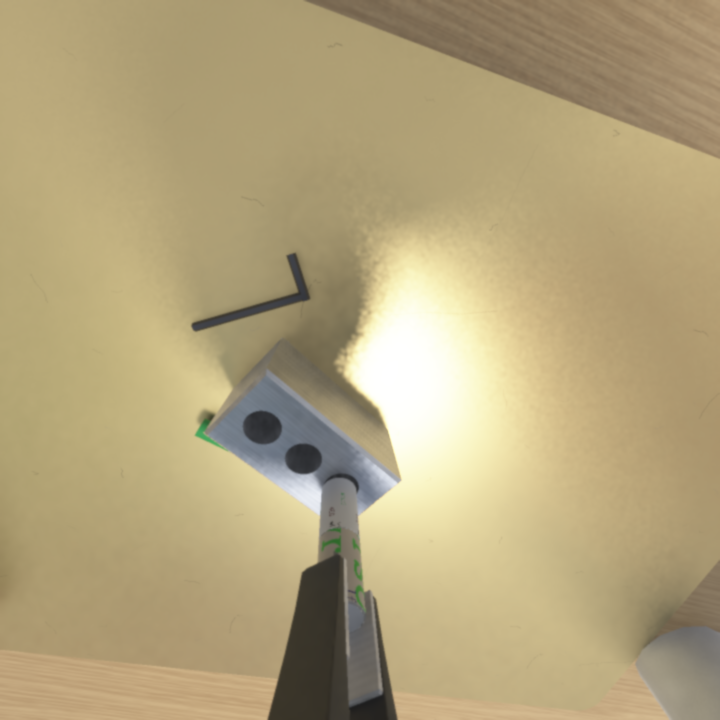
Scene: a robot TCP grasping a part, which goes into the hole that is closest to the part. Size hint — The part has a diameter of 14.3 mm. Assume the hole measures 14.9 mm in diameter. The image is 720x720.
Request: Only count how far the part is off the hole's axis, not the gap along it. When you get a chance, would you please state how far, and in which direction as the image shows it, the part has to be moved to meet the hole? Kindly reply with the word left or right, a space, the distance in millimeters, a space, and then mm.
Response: right 1 mm
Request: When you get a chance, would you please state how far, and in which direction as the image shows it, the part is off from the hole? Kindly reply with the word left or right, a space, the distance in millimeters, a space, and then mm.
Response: left 1 mm
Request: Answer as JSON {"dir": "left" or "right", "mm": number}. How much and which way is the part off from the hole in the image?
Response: {"dir": "left", "mm": 1}
